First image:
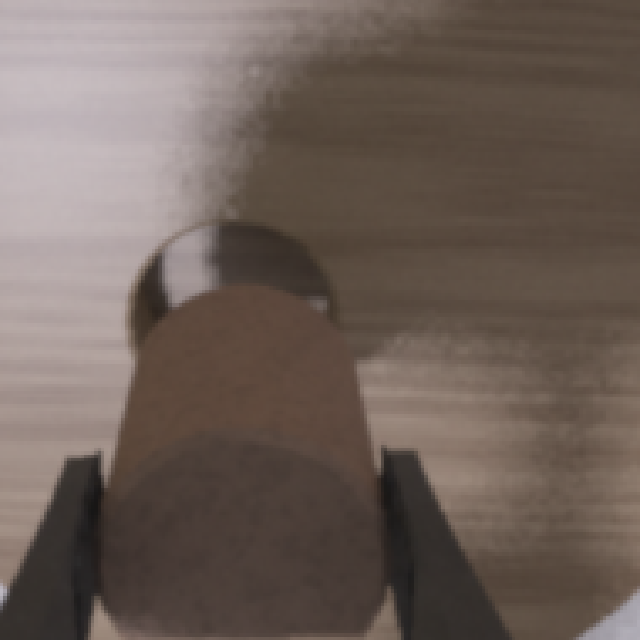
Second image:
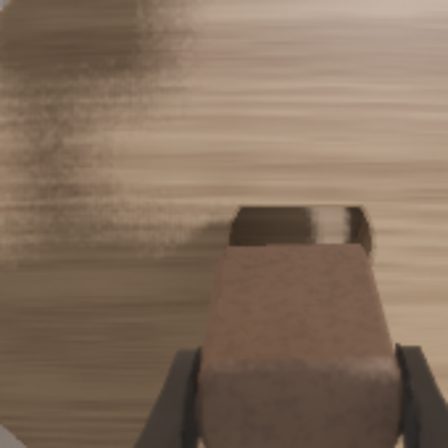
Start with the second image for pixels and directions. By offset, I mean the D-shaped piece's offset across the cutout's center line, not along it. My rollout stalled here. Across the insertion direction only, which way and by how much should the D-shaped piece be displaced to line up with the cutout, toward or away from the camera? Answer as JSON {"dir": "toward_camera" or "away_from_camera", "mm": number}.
{"dir": "away_from_camera", "mm": 1.6}

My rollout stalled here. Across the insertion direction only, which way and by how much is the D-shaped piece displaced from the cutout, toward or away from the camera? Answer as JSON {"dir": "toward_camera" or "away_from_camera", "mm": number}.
{"dir": "toward_camera", "mm": 1.6}

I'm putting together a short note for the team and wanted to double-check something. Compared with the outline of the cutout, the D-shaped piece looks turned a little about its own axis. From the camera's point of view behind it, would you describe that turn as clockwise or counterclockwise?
Counterclockwise

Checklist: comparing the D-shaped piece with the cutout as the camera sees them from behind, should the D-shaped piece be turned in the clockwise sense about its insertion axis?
Yes

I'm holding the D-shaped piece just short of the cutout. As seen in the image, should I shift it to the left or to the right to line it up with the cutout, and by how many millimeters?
To the right, 2.2 mm

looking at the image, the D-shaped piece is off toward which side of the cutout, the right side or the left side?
the left side

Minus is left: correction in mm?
2.2 mm
